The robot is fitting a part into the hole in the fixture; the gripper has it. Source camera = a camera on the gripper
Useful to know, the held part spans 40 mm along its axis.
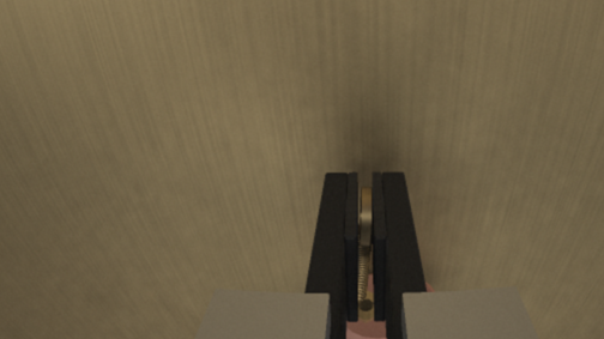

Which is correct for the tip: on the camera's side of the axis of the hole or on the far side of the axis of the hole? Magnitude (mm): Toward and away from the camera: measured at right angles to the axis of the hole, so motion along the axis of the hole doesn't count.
camera's side, 0.1 mm
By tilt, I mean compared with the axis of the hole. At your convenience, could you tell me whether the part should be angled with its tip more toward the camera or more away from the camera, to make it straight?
Away
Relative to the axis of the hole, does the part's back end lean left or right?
right
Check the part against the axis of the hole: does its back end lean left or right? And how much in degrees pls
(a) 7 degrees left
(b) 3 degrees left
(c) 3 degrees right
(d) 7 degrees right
c
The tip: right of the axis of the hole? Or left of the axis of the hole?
left
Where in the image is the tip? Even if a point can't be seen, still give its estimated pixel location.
(359, 295)
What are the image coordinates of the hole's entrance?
(365, 304)
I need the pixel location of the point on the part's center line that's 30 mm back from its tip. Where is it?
(365, 224)
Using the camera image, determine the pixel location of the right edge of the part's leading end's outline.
(366, 295)
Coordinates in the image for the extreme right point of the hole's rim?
(373, 304)
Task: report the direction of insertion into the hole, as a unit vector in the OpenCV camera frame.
[0.00, 0.82, 0.57]
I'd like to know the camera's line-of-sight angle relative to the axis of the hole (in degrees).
30 degrees
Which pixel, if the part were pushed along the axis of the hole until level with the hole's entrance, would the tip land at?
(359, 305)
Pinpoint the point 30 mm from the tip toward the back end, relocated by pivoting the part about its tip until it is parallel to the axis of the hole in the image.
(357, 228)
